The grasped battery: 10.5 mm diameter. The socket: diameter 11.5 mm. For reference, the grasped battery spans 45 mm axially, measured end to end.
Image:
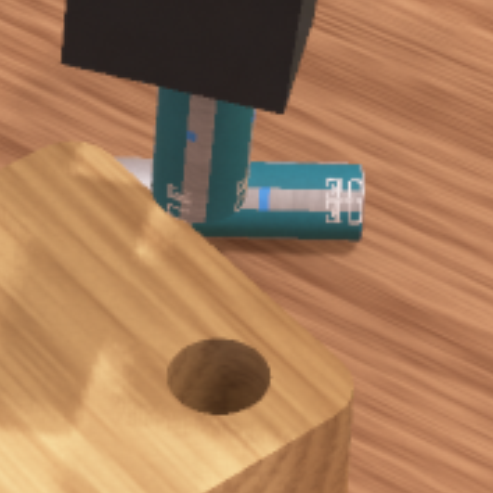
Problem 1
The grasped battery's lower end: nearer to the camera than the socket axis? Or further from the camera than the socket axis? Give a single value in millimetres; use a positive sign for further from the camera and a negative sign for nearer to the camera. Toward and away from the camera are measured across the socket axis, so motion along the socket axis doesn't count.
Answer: 11.0

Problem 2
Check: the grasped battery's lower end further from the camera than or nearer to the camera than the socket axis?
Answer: further

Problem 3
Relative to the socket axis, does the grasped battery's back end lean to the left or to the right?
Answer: right

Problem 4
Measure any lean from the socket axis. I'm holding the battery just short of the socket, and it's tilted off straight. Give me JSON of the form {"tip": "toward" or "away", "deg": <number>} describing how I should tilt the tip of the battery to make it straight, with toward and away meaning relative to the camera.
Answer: {"tip": "toward", "deg": 3}

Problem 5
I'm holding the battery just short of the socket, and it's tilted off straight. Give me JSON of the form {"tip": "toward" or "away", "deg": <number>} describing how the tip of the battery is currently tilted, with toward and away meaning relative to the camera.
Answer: {"tip": "away", "deg": 3}
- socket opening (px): (218, 376)
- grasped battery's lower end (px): (198, 190)
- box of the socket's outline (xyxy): [166, 338, 270, 414]
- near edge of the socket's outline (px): (218, 414)
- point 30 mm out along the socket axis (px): (220, 175)
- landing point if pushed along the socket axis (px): (198, 304)
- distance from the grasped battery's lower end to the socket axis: 11.3 mm
